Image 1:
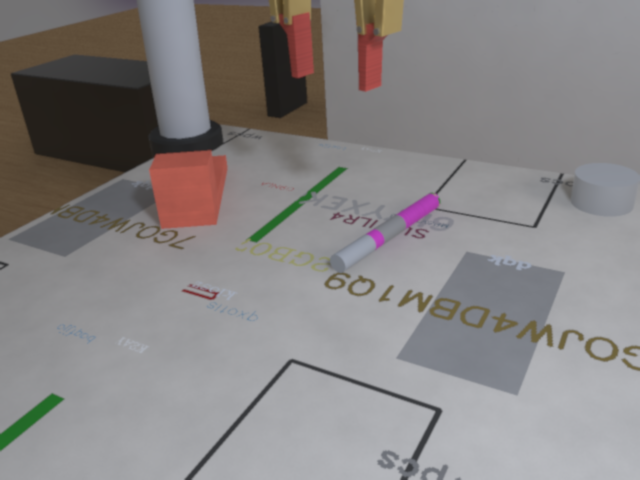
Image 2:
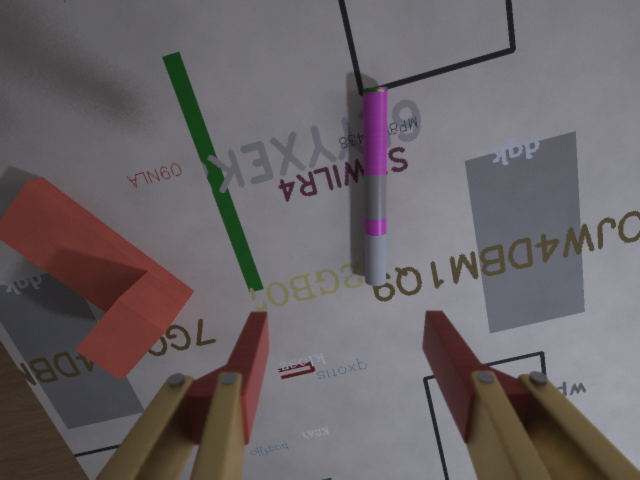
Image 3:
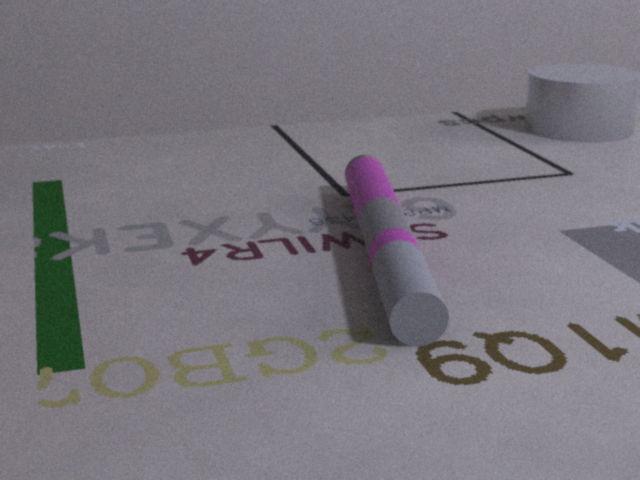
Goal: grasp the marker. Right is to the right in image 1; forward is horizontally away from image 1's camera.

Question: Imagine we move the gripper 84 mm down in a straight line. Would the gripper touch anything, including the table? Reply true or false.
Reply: false
